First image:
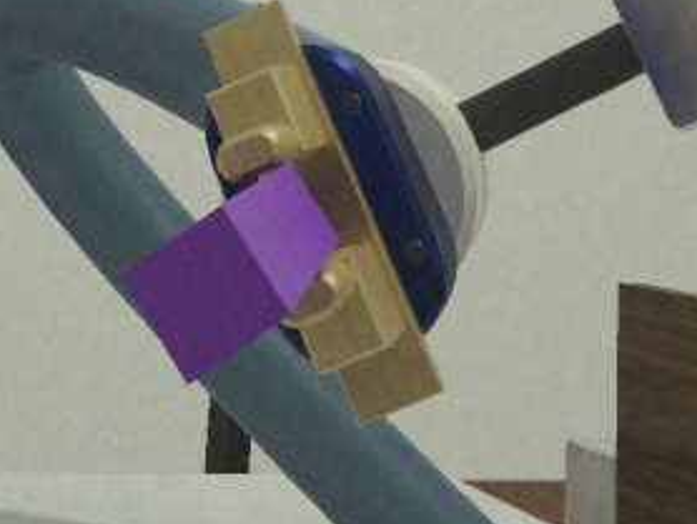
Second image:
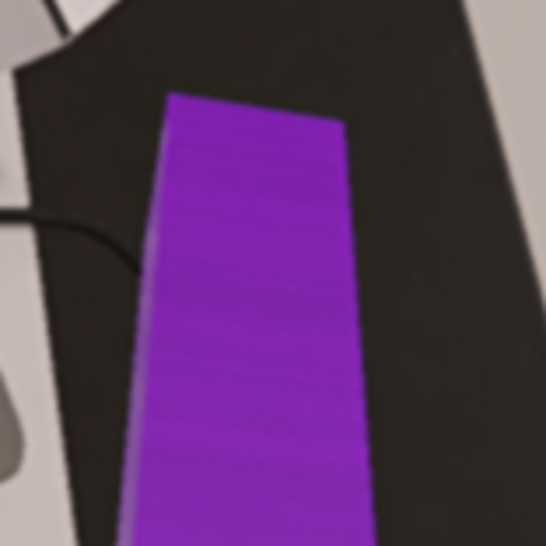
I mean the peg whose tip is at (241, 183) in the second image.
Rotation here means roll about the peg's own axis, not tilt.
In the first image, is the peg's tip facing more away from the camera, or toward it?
toward
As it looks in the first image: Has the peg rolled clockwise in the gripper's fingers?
no
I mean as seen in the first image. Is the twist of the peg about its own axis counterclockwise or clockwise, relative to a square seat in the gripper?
counterclockwise
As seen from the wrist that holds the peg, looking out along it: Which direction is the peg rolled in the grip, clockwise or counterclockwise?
clockwise
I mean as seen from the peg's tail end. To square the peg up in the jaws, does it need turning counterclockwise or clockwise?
counterclockwise
